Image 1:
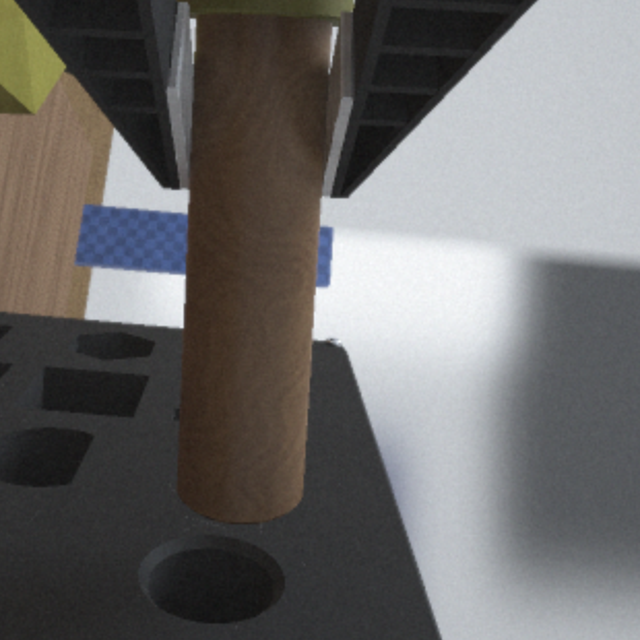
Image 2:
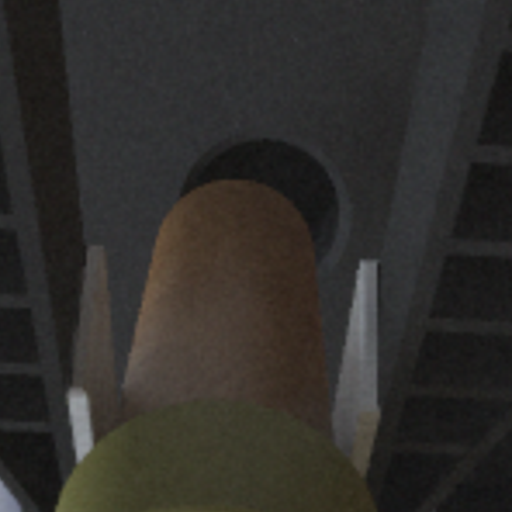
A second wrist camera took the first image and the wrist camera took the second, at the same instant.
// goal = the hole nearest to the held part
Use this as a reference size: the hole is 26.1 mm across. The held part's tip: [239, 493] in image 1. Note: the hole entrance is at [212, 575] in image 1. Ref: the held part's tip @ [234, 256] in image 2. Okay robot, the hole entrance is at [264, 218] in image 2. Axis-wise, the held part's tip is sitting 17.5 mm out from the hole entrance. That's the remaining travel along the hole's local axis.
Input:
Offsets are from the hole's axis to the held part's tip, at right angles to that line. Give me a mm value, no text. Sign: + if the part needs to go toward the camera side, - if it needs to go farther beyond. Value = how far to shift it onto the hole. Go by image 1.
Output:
1.1
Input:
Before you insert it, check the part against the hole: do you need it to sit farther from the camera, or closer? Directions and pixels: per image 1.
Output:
Closer
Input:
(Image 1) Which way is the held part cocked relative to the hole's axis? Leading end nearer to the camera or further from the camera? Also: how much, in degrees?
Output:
1.5° further
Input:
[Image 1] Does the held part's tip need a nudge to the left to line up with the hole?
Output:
yes
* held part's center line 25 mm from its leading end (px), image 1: [245, 376]
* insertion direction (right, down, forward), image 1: [-0.09, 0.99, 0.11]
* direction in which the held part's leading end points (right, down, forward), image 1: [-0.05, 0.99, 0.14]
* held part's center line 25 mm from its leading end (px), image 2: [231, 309]
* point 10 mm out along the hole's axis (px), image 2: [261, 237]
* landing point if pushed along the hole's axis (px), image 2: [240, 223]
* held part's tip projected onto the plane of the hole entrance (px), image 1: [232, 573]
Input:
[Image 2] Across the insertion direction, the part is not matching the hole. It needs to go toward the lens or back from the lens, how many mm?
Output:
Toward the lens, 1.5 mm.
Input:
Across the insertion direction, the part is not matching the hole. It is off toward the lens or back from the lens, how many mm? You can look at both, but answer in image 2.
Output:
Back from the lens, 1.5 mm.
